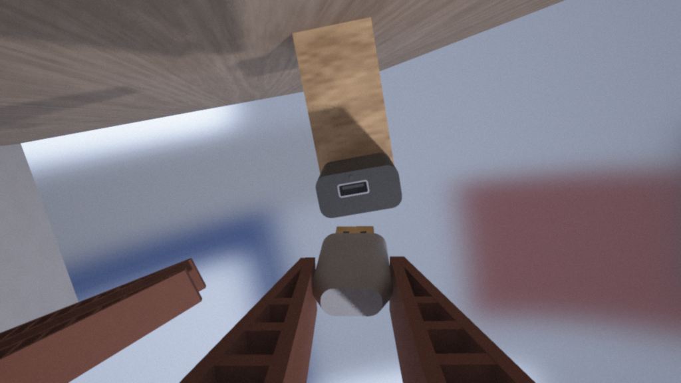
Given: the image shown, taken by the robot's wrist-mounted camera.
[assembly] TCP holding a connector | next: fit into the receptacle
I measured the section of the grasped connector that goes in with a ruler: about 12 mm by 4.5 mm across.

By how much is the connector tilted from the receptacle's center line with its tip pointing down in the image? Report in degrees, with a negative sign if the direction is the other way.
-2
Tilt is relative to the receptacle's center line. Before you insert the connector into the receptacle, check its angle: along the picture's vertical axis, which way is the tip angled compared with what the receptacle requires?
Up
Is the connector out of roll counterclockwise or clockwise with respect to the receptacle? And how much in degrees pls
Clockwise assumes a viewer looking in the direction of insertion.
Clockwise, 9°
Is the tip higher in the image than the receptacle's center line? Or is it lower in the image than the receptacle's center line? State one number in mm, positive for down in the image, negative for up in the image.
+3.6
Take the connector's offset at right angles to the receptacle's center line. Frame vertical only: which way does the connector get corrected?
Toward the top
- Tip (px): (355, 232)
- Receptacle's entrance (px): (353, 188)
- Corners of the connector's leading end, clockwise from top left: (336, 226), (373, 225), (373, 239), (336, 239)
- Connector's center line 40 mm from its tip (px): (351, 296)
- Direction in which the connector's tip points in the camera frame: [0.06, -0.26, 0.96]
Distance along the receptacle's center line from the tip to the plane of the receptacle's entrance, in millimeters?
Unclear when looking along the axis: about 41 to 59 mm. A side view would help.
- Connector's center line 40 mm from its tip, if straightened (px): (355, 291)
